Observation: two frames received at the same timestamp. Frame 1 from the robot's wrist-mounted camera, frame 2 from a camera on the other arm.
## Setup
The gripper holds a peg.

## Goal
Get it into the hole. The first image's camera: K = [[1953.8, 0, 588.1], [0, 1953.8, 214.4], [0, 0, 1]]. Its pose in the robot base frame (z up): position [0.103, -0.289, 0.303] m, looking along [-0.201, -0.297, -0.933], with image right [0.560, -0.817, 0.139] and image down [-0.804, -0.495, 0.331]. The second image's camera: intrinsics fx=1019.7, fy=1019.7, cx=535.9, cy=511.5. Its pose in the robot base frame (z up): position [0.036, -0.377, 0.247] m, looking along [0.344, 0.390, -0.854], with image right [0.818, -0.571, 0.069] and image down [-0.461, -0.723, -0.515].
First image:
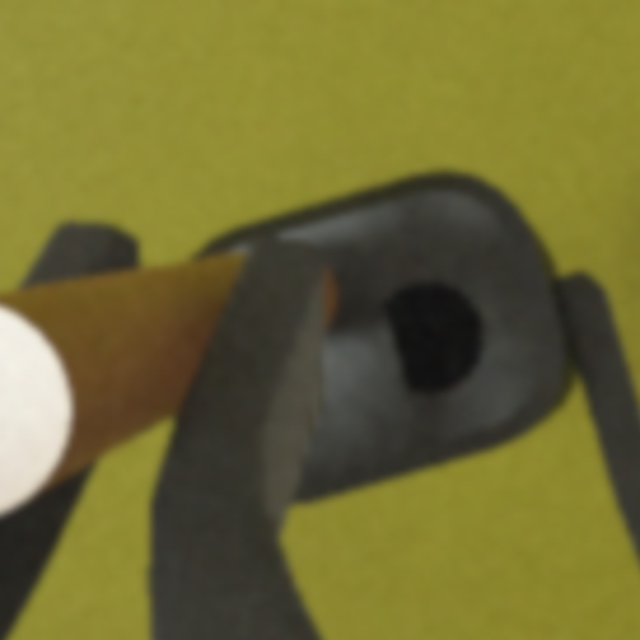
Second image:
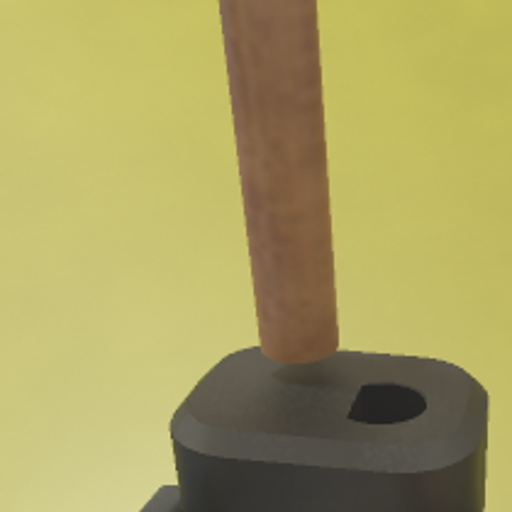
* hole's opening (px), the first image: [427, 337]
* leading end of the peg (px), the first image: [284, 297]
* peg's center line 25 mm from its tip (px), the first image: [220, 319]
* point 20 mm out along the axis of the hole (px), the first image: [393, 333]
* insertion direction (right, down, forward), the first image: [0.02, 0.08, 1.00]
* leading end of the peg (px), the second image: [299, 343]
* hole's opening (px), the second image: [381, 402]
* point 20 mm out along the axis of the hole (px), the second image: [376, 177]
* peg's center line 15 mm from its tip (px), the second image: [284, 186]
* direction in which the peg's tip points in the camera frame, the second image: [-0.06, 0.78, 0.62]
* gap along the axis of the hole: 2.5 mm
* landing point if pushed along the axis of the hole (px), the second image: [301, 367]
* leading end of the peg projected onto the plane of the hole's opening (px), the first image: [290, 298]

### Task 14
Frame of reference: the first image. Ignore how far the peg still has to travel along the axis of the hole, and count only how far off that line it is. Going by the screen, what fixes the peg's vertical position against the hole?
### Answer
Bring it lower

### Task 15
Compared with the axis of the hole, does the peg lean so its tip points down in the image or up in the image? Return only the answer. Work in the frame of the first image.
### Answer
up

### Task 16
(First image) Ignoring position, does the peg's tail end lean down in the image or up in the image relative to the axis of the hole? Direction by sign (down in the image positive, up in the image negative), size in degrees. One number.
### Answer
5

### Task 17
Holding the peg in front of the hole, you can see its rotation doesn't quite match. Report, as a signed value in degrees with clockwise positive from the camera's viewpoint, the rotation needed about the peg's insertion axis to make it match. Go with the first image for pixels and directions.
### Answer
-21 degrees

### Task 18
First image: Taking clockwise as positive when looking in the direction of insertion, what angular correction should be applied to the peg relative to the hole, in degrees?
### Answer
-21°

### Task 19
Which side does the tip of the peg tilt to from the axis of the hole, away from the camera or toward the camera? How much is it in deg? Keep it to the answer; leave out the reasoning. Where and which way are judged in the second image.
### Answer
away, 5°

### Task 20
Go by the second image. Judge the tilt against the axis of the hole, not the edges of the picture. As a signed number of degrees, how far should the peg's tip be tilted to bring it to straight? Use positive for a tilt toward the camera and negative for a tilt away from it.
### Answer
+5°

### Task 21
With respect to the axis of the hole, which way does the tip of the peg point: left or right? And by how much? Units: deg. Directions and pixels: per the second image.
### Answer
right, 1°
